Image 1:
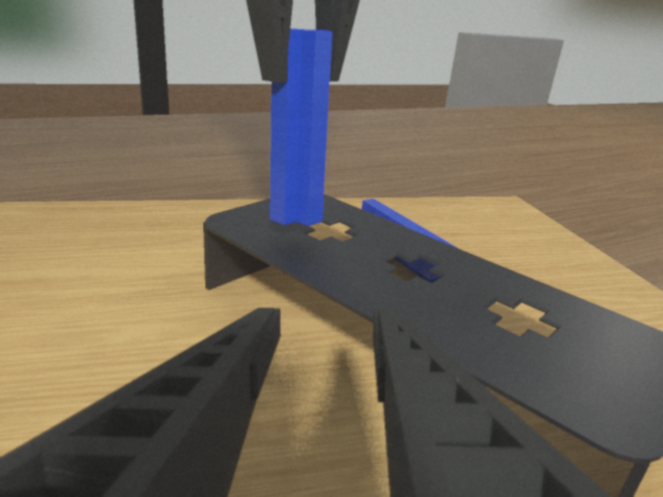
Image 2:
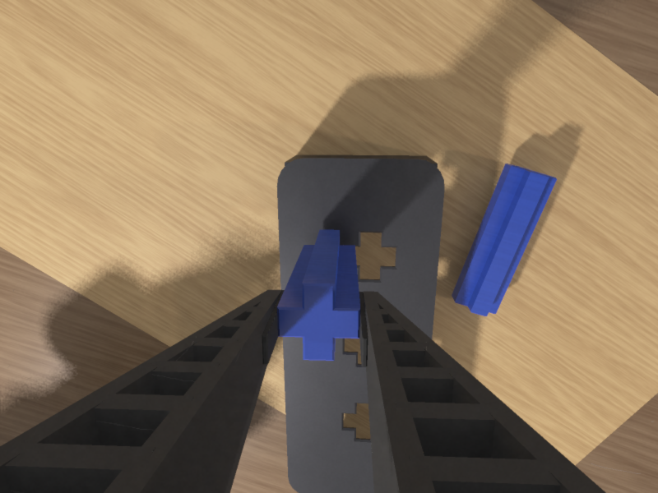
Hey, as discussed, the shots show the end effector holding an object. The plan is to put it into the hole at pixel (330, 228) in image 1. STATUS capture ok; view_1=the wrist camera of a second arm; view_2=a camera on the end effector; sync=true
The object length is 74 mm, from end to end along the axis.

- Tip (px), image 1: (296, 218)
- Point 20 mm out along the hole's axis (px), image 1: (333, 187)
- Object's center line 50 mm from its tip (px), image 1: (300, 96)
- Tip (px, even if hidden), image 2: (329, 254)
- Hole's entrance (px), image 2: (370, 257)
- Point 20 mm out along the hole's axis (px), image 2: (371, 273)
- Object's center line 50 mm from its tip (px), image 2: (323, 293)
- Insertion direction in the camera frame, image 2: [0.08, -0.30, 0.95]
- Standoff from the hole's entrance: 9 mm
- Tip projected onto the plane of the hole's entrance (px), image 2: (331, 248)
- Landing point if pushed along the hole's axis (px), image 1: (295, 236)
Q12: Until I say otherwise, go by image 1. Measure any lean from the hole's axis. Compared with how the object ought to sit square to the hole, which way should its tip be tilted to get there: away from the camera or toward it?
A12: Away from the camera
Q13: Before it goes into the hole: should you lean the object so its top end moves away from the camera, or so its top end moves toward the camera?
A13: toward
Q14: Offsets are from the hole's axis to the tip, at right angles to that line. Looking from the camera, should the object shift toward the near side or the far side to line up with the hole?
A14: Far side
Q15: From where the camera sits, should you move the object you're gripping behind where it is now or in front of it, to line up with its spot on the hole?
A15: Behind
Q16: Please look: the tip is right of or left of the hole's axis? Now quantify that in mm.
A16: Left, 15 mm
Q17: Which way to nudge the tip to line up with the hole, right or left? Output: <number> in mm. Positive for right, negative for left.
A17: 15
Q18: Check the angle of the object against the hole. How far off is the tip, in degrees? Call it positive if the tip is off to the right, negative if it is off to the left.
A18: +2°
